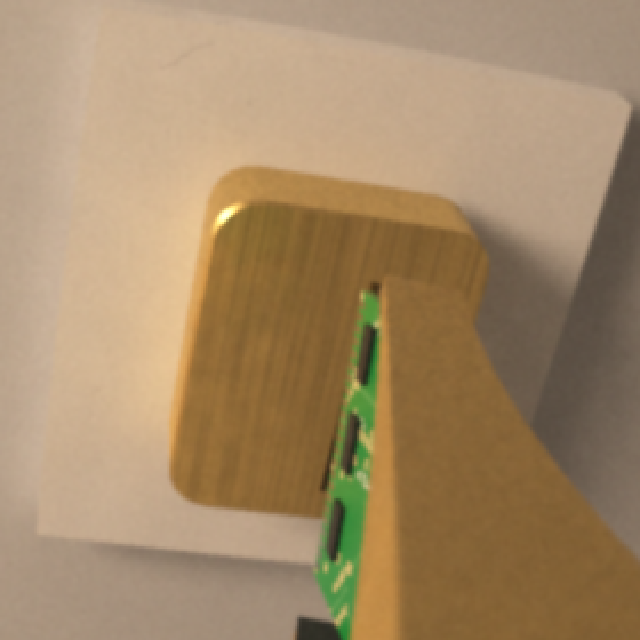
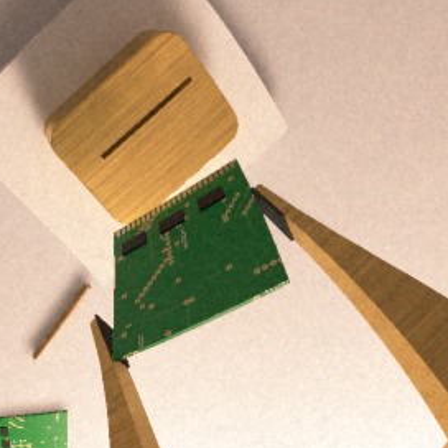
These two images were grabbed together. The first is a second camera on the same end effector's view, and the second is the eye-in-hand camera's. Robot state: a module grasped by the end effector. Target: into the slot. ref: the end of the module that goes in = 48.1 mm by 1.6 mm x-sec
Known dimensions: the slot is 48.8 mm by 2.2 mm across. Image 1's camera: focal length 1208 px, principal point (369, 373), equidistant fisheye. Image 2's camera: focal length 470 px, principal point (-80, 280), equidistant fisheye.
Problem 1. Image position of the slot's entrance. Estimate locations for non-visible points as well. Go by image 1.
(349, 392)
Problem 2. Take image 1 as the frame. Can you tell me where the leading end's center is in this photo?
(341, 436)
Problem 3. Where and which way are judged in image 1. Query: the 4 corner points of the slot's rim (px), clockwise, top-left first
(371, 282), (382, 283), (329, 492), (319, 490)
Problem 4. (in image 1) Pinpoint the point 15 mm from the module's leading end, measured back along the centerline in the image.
(359, 462)
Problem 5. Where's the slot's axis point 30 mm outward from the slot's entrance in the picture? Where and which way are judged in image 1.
(370, 476)
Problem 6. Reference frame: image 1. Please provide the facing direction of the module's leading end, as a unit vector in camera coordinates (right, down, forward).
[-0.20, -0.21, 0.96]
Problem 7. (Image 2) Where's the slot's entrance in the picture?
(147, 117)
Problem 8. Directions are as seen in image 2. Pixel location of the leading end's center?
(174, 198)
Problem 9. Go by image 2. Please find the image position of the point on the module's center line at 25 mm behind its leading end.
(184, 247)
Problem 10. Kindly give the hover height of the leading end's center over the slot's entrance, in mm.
41.7
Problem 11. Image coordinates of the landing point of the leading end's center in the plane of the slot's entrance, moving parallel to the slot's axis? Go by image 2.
(135, 160)
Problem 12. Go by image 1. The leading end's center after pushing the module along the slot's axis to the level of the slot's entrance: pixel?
(315, 320)
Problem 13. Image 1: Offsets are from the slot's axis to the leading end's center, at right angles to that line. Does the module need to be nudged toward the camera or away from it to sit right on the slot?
Away from it
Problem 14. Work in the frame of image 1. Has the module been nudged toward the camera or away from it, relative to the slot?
Toward it
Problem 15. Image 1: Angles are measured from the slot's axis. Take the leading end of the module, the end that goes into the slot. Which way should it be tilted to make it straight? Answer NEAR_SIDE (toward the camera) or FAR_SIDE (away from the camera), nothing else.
NEAR_SIDE
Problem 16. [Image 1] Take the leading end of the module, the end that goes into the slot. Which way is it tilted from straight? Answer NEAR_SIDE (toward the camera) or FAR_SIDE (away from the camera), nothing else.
FAR_SIDE
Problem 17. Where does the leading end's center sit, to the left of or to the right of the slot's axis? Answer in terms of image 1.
left
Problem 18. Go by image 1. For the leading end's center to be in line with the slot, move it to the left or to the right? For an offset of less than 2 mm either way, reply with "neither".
right
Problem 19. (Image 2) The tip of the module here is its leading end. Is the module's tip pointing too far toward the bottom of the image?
No
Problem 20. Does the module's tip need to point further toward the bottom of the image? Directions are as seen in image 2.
Yes
